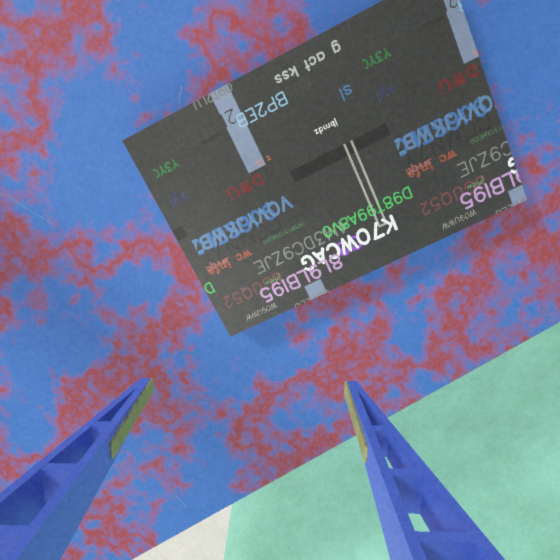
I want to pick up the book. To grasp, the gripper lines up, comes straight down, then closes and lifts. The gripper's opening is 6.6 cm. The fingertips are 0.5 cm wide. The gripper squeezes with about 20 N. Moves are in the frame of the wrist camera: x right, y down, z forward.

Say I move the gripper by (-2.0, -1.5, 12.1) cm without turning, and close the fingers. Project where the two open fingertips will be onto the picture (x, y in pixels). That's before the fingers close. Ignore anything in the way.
(180, 312) and (283, 314)

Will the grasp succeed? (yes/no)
no

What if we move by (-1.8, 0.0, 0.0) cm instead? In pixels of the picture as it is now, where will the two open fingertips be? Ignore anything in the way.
(102, 384) and (293, 387)

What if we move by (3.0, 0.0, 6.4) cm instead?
(252, 352) and (384, 354)

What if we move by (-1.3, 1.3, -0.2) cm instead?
(113, 422) and (306, 425)

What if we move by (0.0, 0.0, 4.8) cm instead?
(185, 358) and (328, 360)
